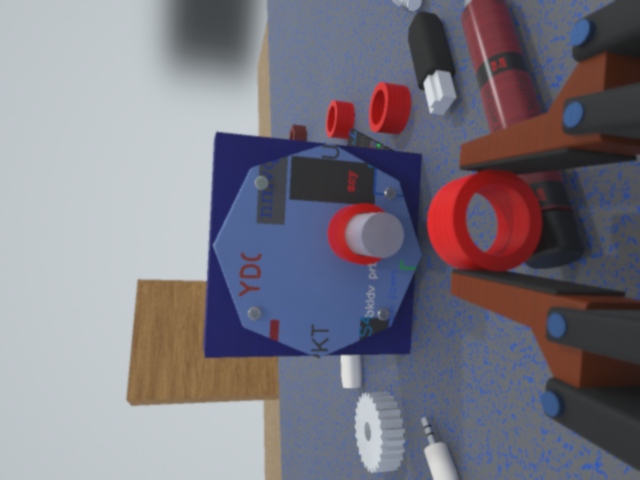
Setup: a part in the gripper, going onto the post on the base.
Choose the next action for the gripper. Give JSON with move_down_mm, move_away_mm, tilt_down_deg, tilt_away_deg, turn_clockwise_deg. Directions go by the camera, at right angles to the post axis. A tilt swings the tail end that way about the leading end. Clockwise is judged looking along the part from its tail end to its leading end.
{"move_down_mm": 4.5, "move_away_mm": -3.5, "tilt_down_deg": 5, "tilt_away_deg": 0, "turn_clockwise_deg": 0}
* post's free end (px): (383, 235)
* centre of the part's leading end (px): (469, 224)
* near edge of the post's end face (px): (361, 234)
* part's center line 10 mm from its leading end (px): (489, 221)
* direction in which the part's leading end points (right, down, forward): [-0.26, 0.05, 0.96]
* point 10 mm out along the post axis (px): (393, 235)
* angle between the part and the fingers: 6 deg
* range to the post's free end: 19.2 cm
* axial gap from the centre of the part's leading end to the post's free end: 55 mm
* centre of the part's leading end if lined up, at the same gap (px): (458, 239)
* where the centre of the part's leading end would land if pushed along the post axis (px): (391, 224)
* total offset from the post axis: 6 mm
